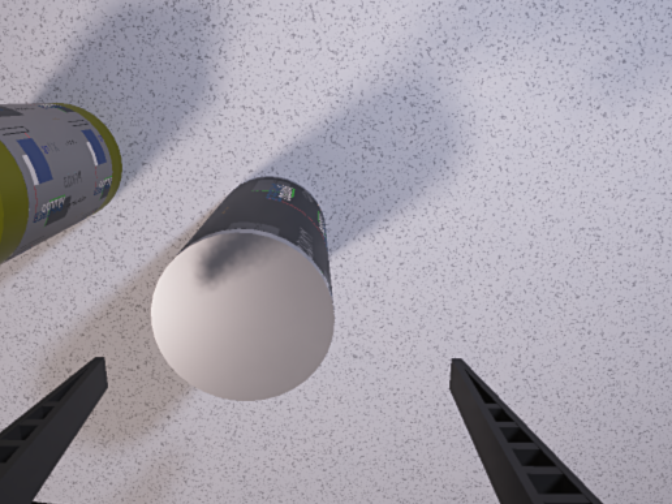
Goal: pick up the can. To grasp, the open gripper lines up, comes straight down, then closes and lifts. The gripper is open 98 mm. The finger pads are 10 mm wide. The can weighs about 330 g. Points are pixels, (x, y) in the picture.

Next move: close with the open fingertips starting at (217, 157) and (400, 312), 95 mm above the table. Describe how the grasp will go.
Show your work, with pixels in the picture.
Way in: clear.
The fingers overlap it by 27 mm from their tips.
They meet a corner or a slope.
That's too steep for friction to hold.
Answer: It slips out as the fingers close.
